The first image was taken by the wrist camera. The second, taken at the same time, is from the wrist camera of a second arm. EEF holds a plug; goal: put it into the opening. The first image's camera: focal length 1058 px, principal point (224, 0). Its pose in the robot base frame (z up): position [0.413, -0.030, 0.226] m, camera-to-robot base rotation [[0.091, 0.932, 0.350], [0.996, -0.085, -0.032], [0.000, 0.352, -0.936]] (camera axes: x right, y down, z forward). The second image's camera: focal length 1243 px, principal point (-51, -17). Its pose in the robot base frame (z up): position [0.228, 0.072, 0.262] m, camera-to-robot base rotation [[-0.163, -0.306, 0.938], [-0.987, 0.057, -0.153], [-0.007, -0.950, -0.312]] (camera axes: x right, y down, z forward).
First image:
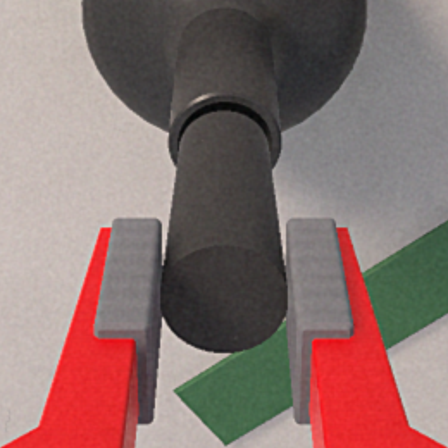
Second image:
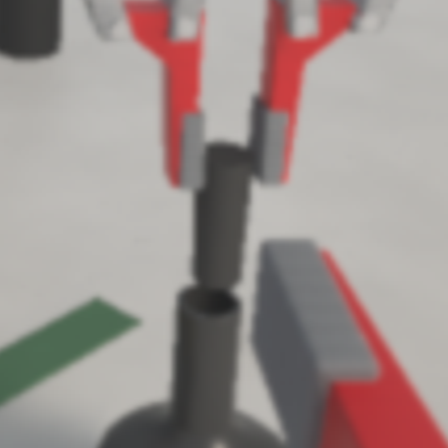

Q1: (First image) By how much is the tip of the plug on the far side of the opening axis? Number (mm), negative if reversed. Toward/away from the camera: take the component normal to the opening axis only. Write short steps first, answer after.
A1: The first image: tip at (223, 151), opening at (224, 144)
The second image: tip at (216, 276), opening at (209, 300)
Let g be the gap along the axis, d the offset away from the first image's camera, and s the offset to the right in the first image
s ≈ -0.1 mm
In the first image it looks 0.9 mm out along the axis: 0.48 g + 0.88 d = 0.9
In the second image it looks 6.0 mm out along the axis: 0.85 g + 0.5 d - 0.16 s = 6.0
Solving: g = 9.5 mm, d = -4.1 mm
Answer: -4.1

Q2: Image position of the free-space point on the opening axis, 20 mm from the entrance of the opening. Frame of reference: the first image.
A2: (225, 218)

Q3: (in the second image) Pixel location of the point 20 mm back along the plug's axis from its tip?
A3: (221, 203)

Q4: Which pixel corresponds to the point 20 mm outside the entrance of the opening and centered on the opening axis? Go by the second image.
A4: (214, 229)

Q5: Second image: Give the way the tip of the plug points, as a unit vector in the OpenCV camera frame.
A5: [0.01, 0.95, 0.31]

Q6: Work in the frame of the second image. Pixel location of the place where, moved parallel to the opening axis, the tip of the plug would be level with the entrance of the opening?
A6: (214, 308)

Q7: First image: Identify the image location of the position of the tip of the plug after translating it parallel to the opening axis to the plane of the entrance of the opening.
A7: (223, 120)

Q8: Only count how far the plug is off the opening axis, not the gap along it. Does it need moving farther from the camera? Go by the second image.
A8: Yes.

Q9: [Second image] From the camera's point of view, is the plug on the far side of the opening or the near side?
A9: The near side
